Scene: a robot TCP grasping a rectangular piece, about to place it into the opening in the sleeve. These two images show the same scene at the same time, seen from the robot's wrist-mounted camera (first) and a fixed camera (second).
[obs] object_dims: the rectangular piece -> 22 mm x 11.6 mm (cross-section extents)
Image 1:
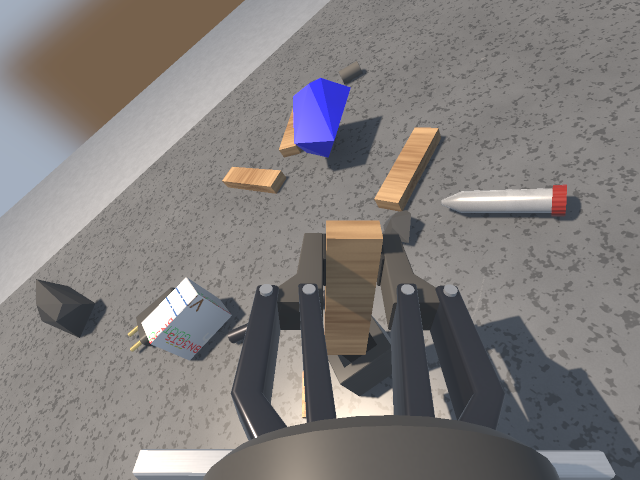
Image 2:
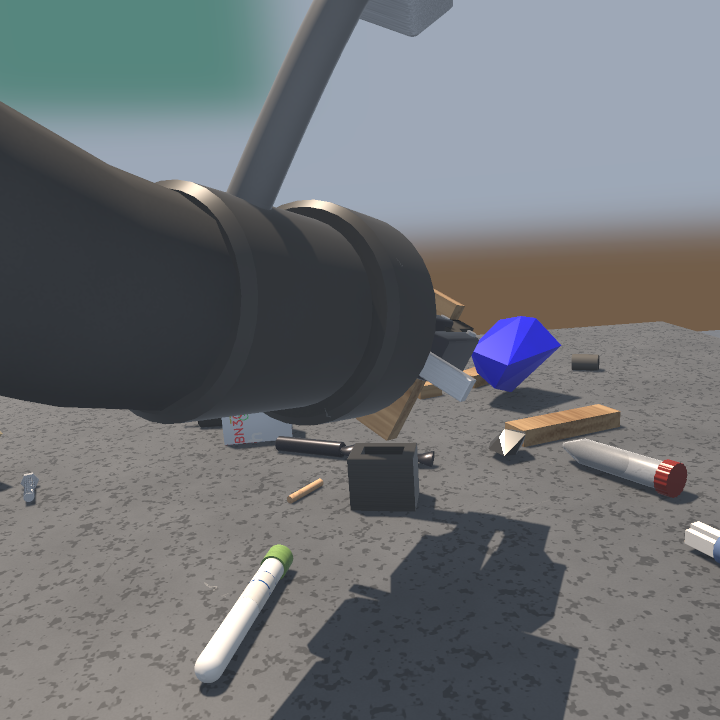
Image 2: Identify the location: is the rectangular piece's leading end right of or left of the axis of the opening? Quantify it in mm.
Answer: Left, 3 mm
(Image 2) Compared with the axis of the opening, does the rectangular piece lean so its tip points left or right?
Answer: Left
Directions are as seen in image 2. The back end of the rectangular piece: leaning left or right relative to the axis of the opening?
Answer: Right
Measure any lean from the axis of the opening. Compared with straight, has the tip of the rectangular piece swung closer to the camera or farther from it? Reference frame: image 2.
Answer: farther
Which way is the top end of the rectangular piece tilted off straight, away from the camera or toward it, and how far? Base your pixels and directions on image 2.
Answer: Toward the camera, 4.6 degrees
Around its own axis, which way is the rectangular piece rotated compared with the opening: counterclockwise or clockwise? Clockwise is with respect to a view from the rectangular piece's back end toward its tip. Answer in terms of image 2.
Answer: Clockwise
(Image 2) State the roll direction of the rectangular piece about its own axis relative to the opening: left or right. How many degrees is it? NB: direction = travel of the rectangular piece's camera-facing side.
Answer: Left, 23.2°
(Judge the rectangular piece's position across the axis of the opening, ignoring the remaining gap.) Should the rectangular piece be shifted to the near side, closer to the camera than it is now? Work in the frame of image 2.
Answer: No
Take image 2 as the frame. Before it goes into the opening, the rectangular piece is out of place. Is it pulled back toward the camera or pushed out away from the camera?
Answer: Pulled back
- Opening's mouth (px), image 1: [355, 347]
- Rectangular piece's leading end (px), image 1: [344, 345]
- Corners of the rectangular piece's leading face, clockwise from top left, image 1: [324, 336], [363, 336], [365, 355], [324, 354]
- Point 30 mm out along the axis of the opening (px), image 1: [334, 328]
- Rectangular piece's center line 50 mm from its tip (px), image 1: [349, 283]
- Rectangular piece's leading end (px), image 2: [376, 428]
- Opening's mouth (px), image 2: [382, 450]
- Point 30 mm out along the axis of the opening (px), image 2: [379, 398]
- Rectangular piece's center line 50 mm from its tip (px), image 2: [416, 348]
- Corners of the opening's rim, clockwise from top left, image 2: [364, 446], [404, 446], [402, 454], [360, 454]
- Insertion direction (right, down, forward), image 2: [0.06, 0.98, 0.21]
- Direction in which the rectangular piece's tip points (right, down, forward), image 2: [-0.42, 0.87, 0.26]
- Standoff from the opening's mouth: 14 mm
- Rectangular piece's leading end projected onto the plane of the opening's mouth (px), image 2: [377, 451]
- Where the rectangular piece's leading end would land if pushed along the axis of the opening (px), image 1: [353, 353]
